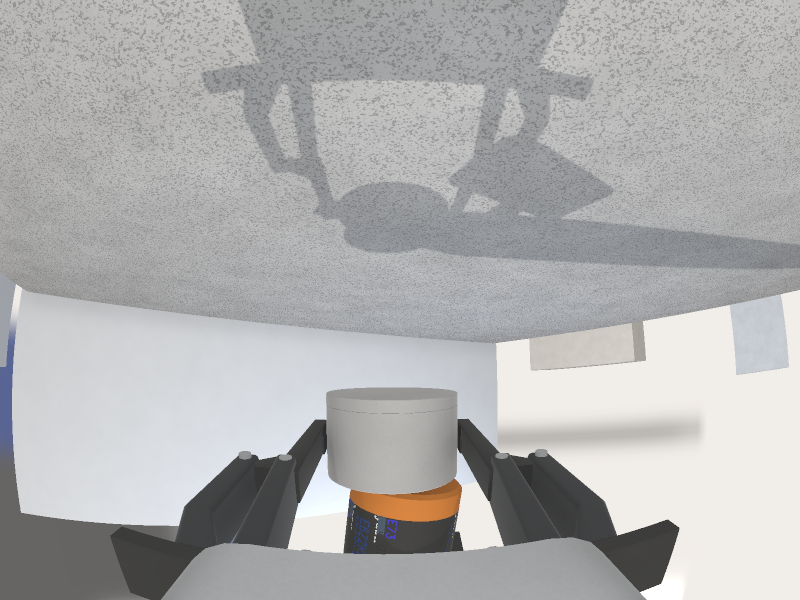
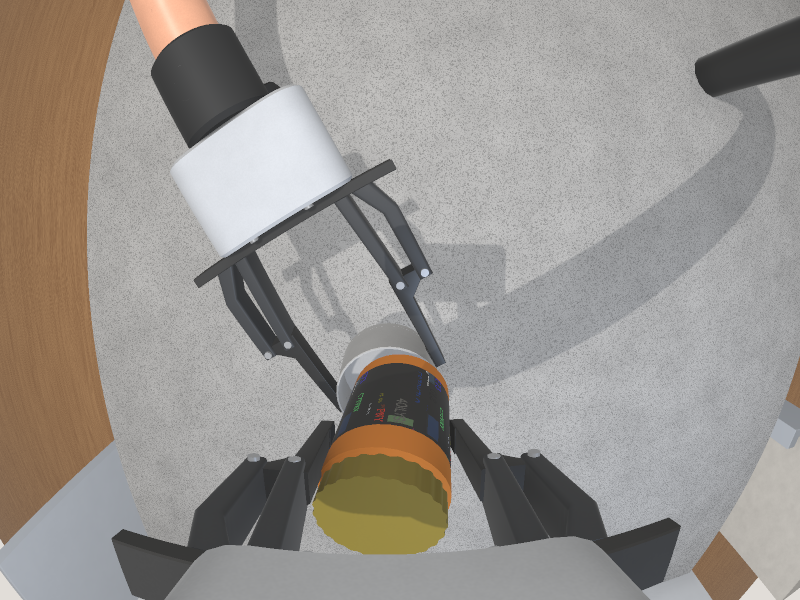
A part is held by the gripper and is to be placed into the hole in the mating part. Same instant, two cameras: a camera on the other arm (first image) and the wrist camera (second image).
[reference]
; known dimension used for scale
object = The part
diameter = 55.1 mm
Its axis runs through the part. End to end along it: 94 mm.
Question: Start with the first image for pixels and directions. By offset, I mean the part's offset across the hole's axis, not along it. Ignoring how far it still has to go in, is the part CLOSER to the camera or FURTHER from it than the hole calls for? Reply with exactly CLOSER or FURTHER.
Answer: FURTHER
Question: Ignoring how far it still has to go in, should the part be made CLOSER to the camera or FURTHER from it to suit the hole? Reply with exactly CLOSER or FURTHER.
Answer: CLOSER
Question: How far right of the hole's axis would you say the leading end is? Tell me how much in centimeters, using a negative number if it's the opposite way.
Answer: 0.8
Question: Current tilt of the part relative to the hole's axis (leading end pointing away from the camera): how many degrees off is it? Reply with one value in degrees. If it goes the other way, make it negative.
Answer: 2.0
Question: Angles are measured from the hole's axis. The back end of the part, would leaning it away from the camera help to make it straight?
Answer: Yes
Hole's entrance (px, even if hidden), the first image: (392, 472)
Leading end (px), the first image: (407, 477)
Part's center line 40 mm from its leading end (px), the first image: (397, 546)
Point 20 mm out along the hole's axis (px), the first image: (392, 508)
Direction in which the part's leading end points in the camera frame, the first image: [0.13, -0.98, 0.18]
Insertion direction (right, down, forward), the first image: [0.00, -0.99, 0.15]
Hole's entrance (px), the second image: (388, 395)
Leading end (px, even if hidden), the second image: (401, 394)
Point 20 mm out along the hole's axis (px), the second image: (389, 413)
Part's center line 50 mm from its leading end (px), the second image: (391, 450)
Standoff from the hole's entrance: 0.4 cm
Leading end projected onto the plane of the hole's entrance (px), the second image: (401, 391)
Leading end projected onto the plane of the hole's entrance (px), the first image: (407, 471)
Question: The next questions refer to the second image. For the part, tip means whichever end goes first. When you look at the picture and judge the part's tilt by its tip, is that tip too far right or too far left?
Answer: The tip is too far right.
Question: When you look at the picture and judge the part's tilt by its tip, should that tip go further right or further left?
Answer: The tip should go further left.
